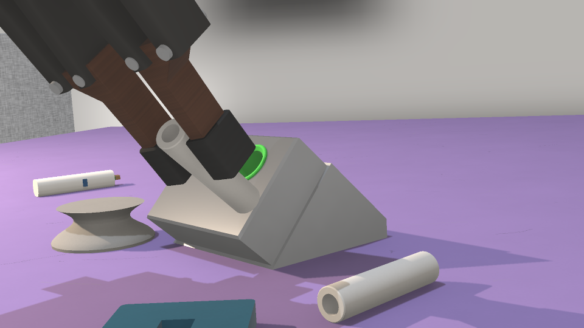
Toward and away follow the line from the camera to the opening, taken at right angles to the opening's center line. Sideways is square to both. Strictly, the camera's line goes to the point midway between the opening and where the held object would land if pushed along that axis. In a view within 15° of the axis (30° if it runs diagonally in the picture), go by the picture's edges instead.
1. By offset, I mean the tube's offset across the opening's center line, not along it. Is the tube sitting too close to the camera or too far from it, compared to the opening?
Too close
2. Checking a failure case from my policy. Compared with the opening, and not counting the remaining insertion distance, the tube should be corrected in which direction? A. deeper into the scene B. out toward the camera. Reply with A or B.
A
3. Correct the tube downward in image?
No
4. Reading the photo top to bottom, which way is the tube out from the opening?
Toward the bottom
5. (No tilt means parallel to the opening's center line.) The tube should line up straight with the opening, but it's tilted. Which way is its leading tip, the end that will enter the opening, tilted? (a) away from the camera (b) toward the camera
a
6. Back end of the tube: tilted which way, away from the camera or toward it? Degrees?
Toward the camera, 16°
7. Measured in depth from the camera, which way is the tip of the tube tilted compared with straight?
Away from the camera
